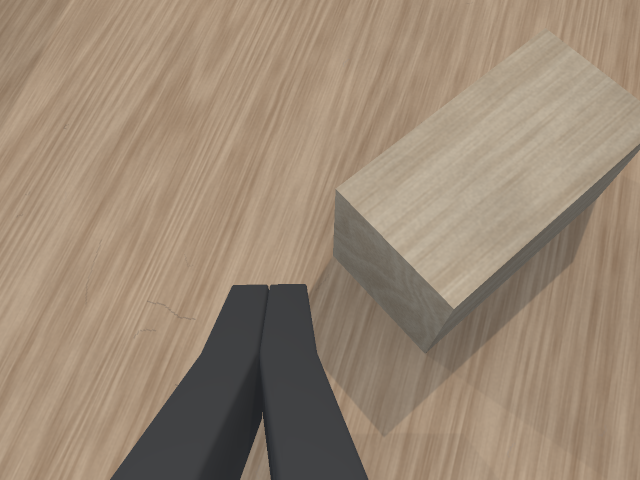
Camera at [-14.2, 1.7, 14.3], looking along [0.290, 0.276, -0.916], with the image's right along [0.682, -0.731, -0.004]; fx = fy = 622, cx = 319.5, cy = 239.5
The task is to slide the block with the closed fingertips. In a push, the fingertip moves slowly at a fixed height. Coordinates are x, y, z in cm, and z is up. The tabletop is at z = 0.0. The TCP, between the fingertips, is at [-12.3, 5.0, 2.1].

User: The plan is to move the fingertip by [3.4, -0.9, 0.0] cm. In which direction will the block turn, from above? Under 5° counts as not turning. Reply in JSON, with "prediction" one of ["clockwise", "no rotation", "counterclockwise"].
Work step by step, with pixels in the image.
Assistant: The push goes from [270, 315] to [414, 232].
In the image, it goes mostly right.
The center of mass is at [483, 194]. Projected to the push's height, it's at [487, 187].
The push's line passes through the center of mass.
Pushing right, through the center of mass, slides it with almost no turn.
Answer: {"prediction": "no rotation"}

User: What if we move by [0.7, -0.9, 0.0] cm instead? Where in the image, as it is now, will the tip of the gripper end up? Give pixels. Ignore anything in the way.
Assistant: [327, 321]

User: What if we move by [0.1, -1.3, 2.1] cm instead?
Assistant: [322, 326]
